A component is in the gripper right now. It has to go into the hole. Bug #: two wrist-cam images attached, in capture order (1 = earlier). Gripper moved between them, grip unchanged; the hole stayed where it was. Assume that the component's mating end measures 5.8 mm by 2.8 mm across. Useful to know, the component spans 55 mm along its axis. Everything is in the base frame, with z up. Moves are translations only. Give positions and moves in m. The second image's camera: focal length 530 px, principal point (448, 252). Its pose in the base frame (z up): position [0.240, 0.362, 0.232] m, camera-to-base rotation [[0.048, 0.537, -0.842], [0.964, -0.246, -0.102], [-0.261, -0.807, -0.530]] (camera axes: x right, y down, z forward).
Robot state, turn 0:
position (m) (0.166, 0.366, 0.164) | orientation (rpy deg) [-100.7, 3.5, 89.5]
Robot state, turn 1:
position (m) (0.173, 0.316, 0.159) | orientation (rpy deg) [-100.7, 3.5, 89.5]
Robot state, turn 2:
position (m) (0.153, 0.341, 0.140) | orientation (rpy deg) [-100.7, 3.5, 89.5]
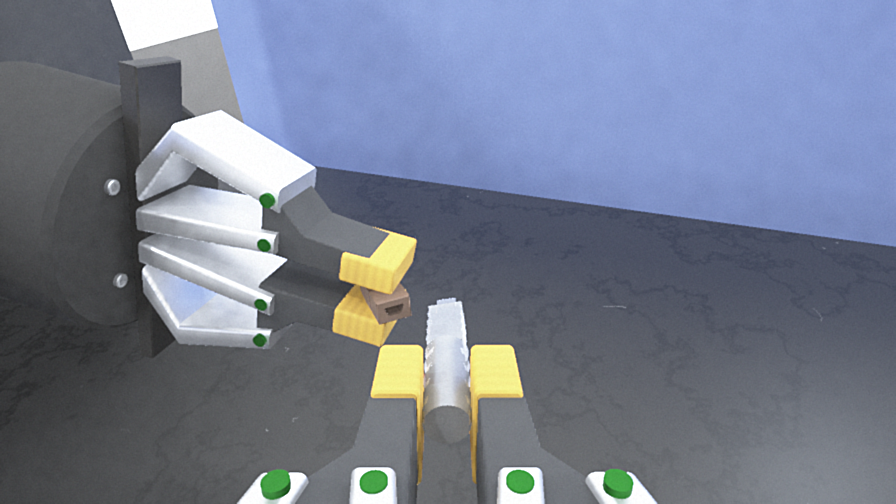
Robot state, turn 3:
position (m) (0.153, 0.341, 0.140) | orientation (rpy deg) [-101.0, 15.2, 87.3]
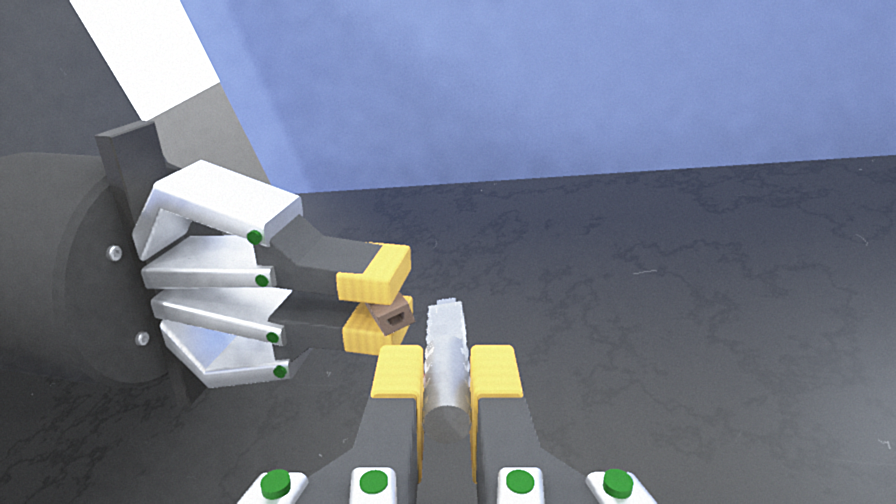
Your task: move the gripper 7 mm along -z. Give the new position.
(0.153, 0.341, 0.133)
